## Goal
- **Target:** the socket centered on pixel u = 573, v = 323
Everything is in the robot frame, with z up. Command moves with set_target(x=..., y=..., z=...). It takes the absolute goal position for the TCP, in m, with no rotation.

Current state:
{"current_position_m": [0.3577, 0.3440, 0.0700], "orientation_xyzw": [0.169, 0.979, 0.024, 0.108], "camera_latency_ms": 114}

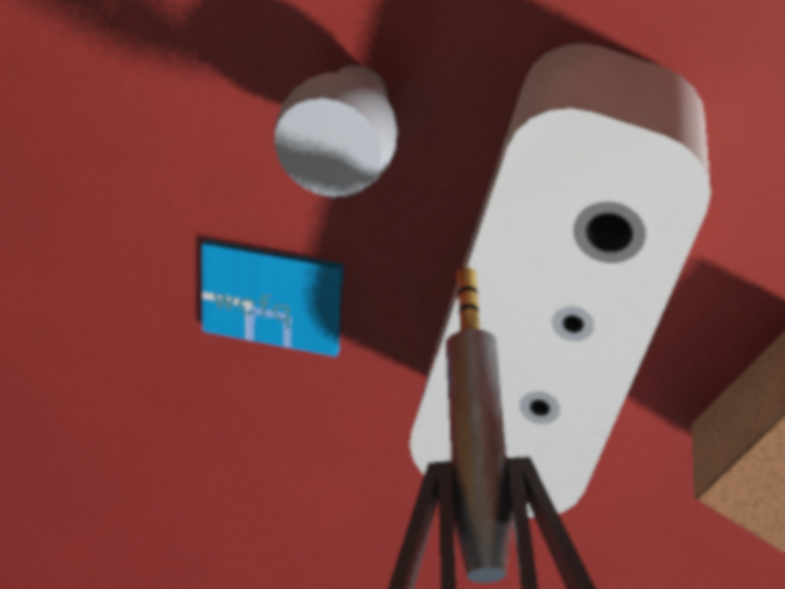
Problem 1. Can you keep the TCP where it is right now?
set_target(x=0.3577, y=0.3440, z=0.0700)
